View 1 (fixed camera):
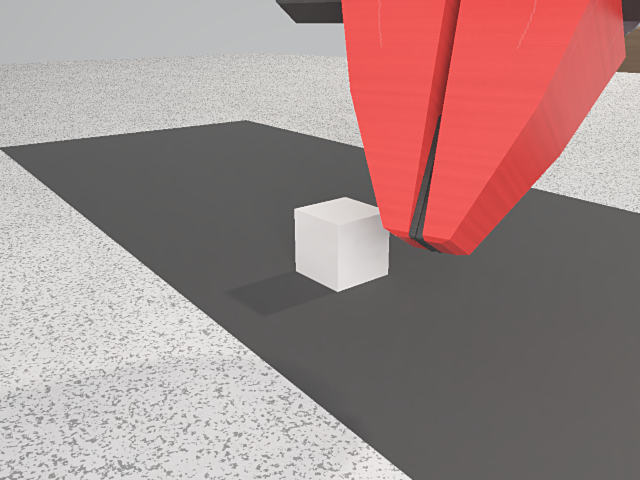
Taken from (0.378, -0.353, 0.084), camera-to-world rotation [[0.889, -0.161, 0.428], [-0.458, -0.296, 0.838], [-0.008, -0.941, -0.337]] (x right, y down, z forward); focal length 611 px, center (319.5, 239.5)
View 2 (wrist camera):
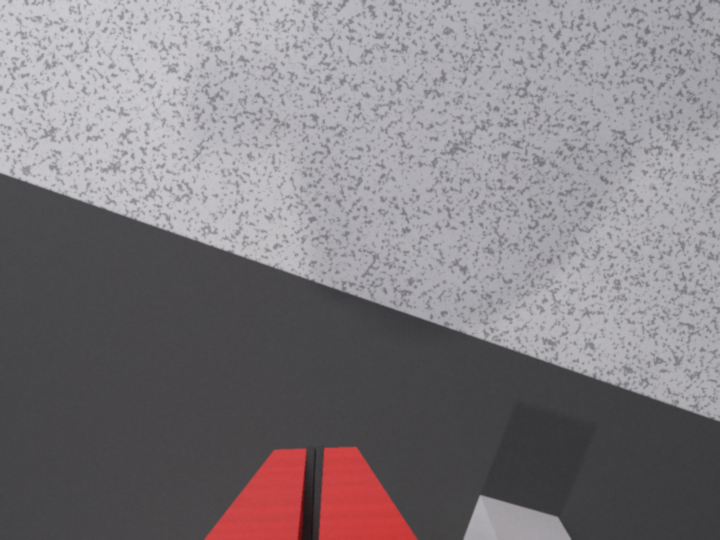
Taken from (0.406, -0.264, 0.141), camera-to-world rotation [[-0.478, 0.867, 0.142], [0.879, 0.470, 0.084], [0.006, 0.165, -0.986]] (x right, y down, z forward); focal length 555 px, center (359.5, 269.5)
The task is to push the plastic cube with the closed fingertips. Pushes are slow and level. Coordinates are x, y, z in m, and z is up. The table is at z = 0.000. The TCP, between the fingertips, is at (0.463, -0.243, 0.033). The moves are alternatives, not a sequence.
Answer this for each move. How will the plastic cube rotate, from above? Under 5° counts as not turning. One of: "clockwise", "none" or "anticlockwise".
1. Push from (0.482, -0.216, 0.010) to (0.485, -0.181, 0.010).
anticlockwise
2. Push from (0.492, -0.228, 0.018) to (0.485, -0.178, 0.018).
anticlockwise
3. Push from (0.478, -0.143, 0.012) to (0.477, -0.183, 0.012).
clockwise
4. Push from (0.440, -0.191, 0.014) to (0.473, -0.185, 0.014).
anticlockwise
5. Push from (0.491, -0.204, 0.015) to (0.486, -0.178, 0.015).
anticlockwise
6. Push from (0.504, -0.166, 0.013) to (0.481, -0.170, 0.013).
anticlockwise
